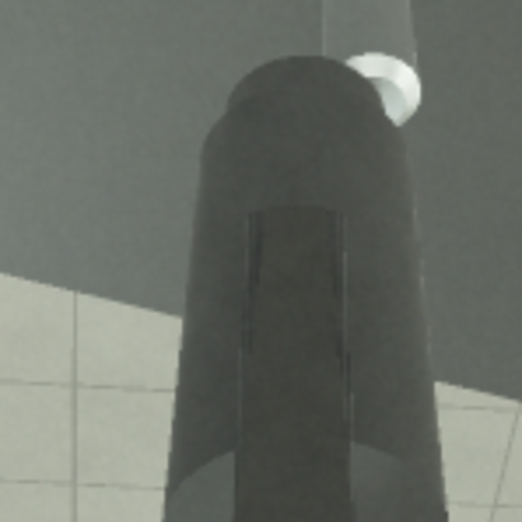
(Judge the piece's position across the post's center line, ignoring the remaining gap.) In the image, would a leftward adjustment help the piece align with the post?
No

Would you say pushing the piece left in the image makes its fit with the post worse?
Yes

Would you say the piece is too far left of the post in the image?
Yes
